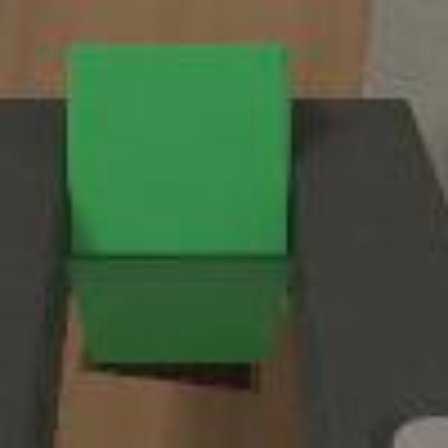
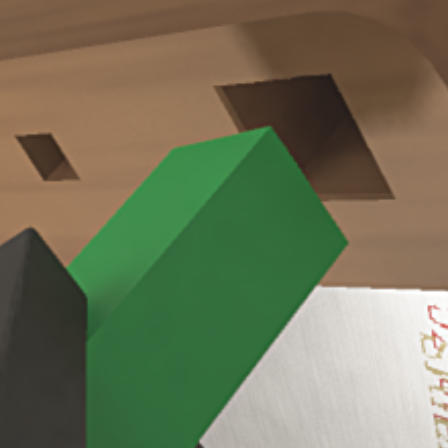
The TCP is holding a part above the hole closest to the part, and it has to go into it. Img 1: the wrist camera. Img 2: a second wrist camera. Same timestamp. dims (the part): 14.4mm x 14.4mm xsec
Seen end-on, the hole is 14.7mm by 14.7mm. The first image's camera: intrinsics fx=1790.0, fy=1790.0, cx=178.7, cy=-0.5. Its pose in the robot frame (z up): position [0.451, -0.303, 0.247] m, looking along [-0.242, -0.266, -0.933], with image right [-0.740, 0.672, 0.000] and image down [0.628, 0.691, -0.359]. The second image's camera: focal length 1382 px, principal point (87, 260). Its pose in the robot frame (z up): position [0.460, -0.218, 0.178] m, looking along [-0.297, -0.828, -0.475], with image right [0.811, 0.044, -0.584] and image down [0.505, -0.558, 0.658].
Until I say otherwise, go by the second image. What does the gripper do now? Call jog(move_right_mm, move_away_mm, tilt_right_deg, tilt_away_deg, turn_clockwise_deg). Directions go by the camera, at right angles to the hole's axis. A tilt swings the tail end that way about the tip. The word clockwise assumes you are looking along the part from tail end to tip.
jog(0.0, 0.0, 0, 0, 7)
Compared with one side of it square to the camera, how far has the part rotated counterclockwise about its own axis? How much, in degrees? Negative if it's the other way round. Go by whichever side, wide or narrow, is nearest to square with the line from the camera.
-27
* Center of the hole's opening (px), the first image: (179, 296)
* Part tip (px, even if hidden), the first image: (179, 277)
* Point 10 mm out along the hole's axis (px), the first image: (179, 271)
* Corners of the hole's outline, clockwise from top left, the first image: (107, 205), (271, 225), (253, 390), (84, 370)
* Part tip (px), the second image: (261, 191)
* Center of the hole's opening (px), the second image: (302, 141)
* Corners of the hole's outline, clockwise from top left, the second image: (217, 88), (328, 76), (390, 196), (279, 198)
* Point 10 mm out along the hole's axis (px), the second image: (250, 204)
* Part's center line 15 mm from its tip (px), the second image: (177, 293)
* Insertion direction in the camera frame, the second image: [0.58, -0.66, 0.47]
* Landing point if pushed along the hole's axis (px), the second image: (302, 141)
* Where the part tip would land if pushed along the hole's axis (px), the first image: (179, 296)
